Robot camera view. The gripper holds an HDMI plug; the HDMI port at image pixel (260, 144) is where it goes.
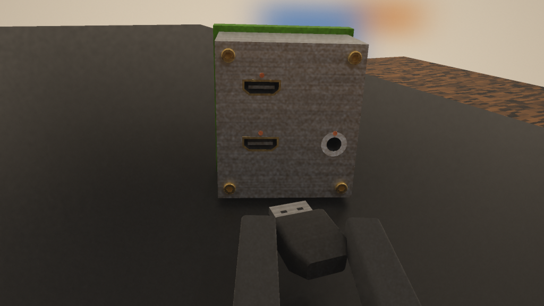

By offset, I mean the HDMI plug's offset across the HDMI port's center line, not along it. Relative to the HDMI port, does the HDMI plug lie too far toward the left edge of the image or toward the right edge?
It lies too far toward the right edge.
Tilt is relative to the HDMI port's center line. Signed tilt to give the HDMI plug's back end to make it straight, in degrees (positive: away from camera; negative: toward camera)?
-9.8°
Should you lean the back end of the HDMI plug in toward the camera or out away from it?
toward
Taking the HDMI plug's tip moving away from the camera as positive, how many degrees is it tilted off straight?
-9.8°
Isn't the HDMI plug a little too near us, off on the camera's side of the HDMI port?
No
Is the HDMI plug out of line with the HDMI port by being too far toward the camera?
No
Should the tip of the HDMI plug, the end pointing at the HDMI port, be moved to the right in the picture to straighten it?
Yes
